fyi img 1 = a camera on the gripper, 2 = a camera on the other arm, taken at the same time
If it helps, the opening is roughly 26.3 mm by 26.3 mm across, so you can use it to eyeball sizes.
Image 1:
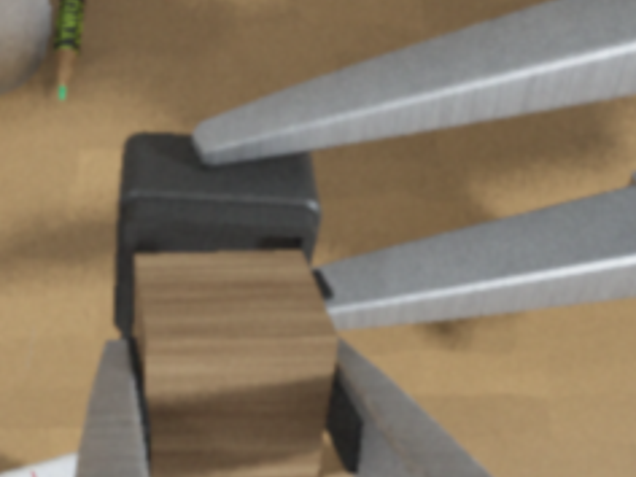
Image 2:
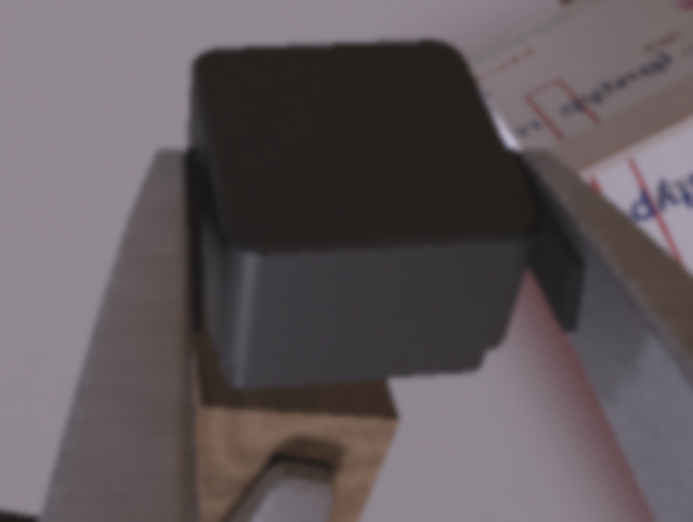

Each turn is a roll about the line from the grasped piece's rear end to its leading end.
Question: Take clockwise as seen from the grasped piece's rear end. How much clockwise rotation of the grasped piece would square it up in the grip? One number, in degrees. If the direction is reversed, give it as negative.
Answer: 0.0
